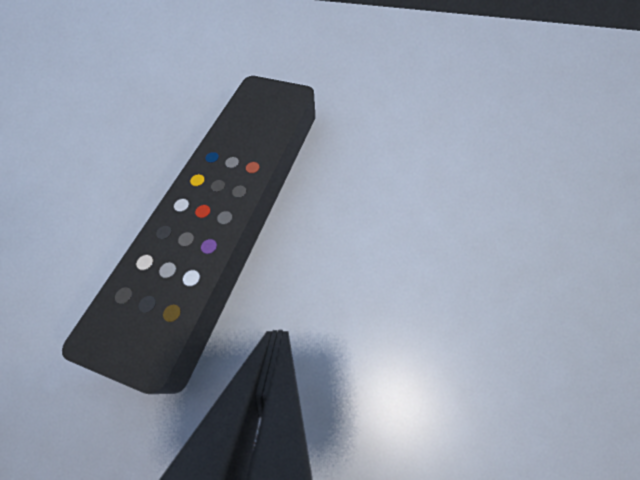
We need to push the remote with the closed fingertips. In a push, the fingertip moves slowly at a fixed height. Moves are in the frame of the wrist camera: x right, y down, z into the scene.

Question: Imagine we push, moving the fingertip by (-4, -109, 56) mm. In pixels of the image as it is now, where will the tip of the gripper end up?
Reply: (284, 123)

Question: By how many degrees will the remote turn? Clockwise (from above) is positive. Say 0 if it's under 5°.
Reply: -8

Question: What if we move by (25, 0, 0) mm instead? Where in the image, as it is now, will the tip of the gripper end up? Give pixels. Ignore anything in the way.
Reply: (339, 338)

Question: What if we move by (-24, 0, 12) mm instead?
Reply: (227, 329)
